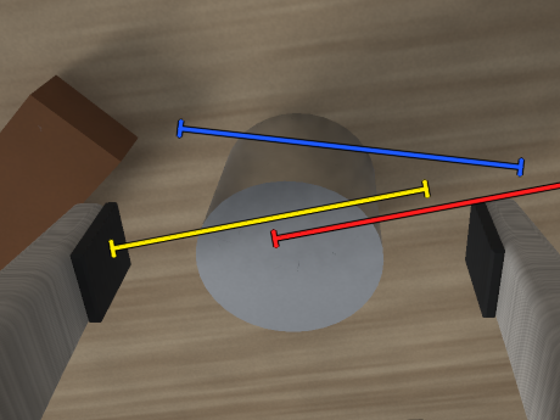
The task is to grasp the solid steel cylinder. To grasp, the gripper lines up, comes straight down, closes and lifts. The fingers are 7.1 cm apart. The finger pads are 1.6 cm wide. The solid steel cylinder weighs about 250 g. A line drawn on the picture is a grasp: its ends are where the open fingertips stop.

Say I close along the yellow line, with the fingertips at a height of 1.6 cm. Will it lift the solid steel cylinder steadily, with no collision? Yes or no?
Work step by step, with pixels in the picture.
Open fingertips: [112, 248] and [426, 188]
Way in: clear.
The fingers overlap it by 1.5 cm from their tips.
Width at the pads: 3.6 cm
Once gripped, the pads press on it head-on.
Weight: about 250 g
Center of mass: [295, 217], 0.1 cm horizontally from the middle of where it's gripped
The pads can hold that.
Answer: Yes
